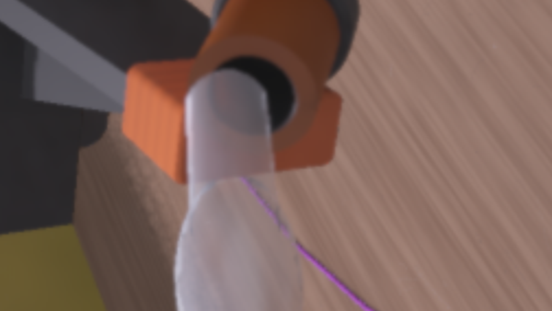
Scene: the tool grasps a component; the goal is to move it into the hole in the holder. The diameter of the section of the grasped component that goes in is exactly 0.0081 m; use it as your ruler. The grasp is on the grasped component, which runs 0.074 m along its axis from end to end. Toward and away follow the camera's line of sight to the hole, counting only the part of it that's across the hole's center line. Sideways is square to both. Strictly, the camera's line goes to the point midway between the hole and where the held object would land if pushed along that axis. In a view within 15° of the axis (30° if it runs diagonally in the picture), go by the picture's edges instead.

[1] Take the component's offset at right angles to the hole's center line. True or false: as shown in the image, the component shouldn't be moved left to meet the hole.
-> True

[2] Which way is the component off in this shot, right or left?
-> It's off to the left.

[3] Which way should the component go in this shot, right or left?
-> It should go right.

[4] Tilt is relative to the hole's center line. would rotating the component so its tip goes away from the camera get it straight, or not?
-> yes

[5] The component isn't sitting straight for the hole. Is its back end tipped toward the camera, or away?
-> Away

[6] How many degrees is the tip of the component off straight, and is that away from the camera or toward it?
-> 4°, toward the camera

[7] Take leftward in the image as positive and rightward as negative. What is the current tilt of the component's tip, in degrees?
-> 18°
